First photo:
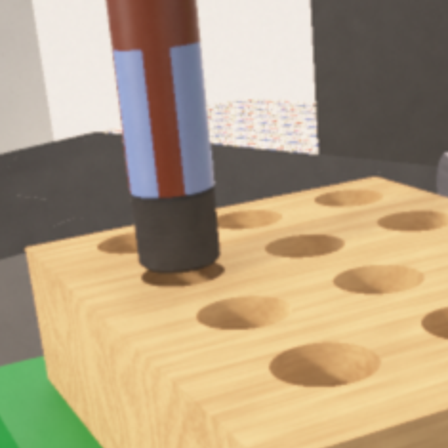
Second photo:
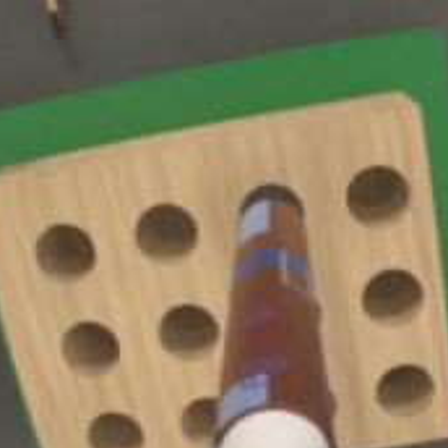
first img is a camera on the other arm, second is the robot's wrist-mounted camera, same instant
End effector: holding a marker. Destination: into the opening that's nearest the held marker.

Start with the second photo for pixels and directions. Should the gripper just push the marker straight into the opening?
Yes. It's lined up and straight, so push it straight in.
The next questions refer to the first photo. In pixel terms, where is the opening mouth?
[182, 273]
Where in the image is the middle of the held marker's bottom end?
[180, 262]
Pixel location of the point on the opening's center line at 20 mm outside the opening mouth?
[171, 167]
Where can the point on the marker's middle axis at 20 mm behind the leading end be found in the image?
[168, 156]
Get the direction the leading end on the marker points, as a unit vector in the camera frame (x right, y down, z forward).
[0.09, 0.92, 0.39]
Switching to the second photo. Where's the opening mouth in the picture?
[271, 215]
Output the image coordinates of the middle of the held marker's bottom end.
[271, 217]
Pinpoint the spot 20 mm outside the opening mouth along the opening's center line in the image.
[271, 238]
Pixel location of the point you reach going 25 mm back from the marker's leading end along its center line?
[272, 247]
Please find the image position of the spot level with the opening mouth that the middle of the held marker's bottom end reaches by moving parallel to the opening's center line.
[271, 214]
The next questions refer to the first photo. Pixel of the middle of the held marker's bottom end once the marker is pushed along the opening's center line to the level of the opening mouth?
[181, 273]
